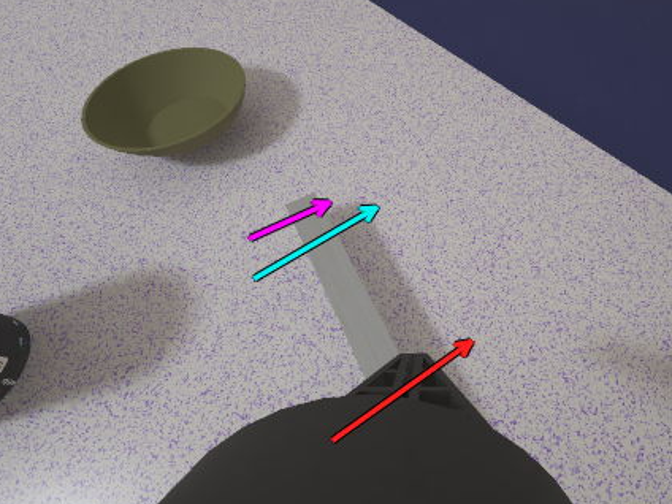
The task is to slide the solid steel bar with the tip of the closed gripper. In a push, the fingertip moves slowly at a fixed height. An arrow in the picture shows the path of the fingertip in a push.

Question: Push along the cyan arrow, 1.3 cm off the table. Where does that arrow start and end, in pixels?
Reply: From [255, 277] to [375, 208]

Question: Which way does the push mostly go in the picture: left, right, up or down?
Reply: right

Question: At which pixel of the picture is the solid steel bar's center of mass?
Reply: [356, 312]

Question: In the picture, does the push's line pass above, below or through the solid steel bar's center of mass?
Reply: Above it

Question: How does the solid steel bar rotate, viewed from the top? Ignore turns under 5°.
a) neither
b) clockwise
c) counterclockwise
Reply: b
